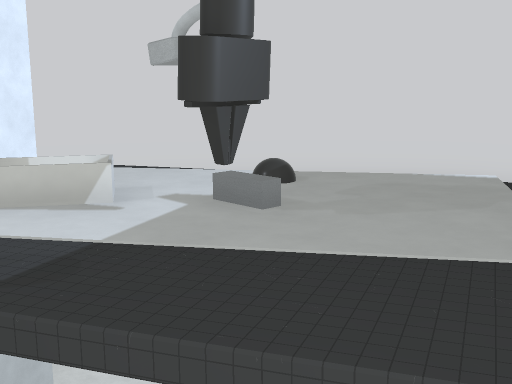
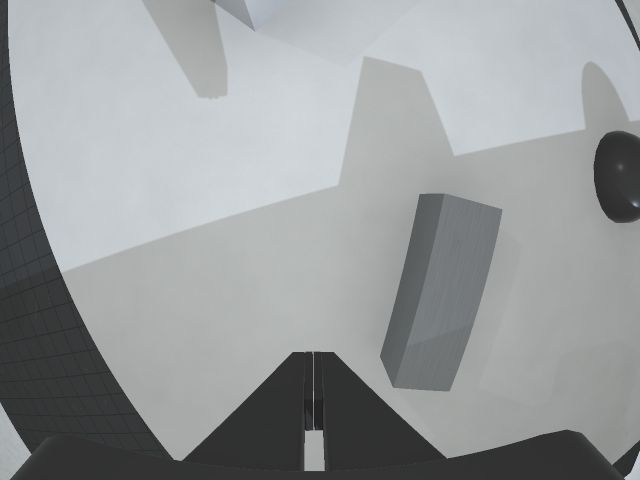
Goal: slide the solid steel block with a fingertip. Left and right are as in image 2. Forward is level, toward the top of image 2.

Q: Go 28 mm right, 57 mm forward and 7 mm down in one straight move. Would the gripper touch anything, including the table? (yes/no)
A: no
